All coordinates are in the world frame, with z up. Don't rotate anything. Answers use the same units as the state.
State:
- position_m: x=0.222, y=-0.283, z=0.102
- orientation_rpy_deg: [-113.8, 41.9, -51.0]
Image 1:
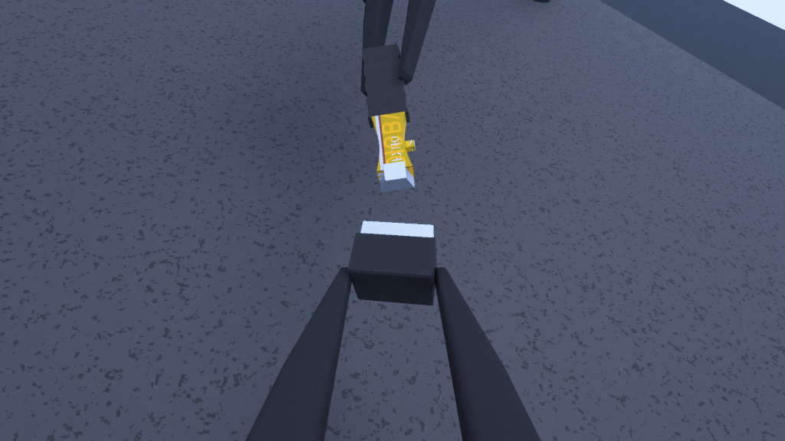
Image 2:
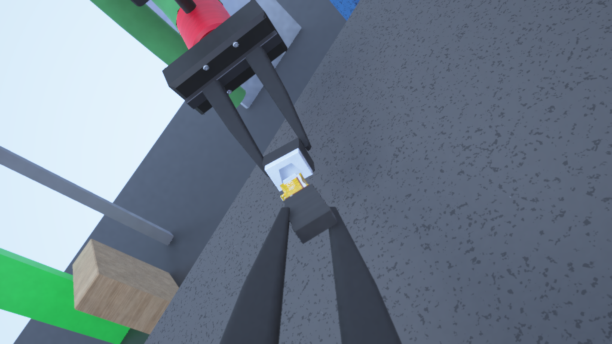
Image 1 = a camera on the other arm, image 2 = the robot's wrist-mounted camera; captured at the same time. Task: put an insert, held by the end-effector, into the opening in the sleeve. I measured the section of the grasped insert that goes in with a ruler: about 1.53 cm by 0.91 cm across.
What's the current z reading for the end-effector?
0.102 m
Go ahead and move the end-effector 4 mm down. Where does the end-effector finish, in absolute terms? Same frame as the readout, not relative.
x=0.222, y=-0.283, z=0.098
